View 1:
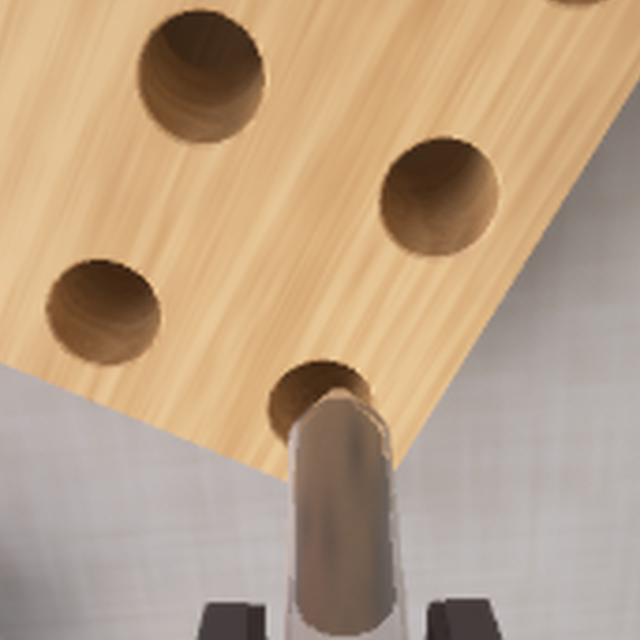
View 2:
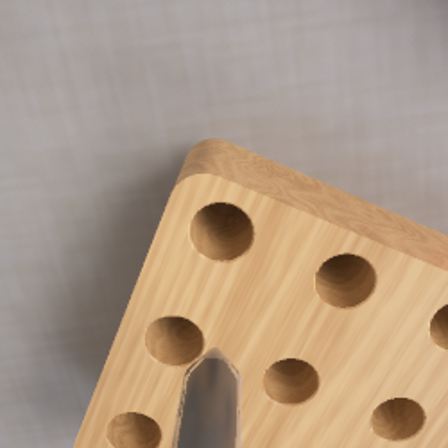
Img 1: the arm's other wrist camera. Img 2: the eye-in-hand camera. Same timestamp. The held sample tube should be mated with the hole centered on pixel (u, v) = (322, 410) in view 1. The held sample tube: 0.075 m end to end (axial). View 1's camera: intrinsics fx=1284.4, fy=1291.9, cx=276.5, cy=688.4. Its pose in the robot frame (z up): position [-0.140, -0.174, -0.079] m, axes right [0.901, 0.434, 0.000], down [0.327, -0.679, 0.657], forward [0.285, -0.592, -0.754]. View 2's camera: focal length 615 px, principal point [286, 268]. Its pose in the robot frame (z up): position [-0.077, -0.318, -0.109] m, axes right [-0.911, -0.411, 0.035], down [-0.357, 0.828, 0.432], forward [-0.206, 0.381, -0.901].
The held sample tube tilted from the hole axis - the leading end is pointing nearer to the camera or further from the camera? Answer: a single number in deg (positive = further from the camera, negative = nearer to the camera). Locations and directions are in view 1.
0
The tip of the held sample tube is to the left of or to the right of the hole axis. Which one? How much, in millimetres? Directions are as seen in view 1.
right, 2.3 mm
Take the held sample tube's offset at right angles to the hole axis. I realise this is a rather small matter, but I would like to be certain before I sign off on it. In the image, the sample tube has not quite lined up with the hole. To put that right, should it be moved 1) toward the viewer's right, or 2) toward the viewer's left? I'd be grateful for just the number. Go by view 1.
2
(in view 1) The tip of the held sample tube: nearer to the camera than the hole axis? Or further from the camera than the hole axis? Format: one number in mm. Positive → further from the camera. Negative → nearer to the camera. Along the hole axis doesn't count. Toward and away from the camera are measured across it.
-17.3
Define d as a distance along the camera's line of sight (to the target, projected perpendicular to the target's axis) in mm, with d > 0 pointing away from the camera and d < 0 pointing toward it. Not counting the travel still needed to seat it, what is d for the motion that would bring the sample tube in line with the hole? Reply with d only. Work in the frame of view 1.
17.3
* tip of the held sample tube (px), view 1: [338, 399]
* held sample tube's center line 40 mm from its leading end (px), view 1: [344, 587]
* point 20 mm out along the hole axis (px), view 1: [326, 480]
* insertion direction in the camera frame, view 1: [0.00, -0.66, 0.75]
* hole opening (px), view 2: [221, 233]
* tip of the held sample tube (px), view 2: [215, 353]
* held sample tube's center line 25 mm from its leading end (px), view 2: [208, 426]
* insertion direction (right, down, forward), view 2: [-0.03, -0.43, 0.90]
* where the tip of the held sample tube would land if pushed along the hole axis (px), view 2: [222, 293]
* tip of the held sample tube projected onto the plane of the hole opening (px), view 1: [331, 302]
